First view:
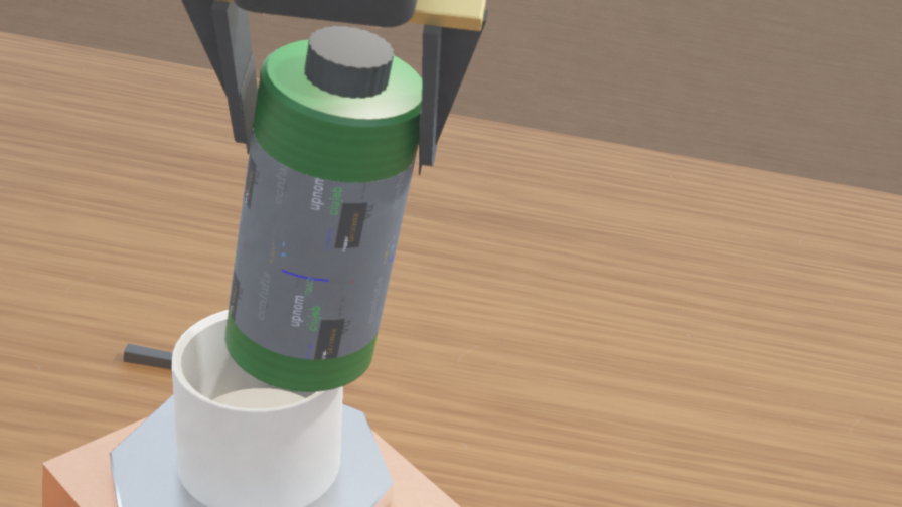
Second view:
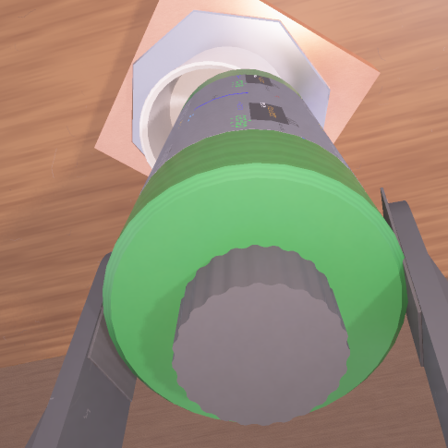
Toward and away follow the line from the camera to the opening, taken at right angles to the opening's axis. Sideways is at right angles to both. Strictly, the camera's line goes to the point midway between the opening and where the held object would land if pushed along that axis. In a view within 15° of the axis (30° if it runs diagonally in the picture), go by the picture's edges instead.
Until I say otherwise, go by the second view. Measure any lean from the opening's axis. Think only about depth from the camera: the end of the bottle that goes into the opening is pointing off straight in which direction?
Away from the camera
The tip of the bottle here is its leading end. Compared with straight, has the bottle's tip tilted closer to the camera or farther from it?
Farther from the camera.
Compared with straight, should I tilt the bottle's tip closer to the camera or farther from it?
Closer to the camera.
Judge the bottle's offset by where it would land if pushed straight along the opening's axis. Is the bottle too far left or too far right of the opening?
right
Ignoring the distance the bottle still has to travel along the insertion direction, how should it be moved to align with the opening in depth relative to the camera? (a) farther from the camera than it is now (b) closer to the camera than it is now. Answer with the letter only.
a
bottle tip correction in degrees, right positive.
5.9
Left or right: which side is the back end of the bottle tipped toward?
Right
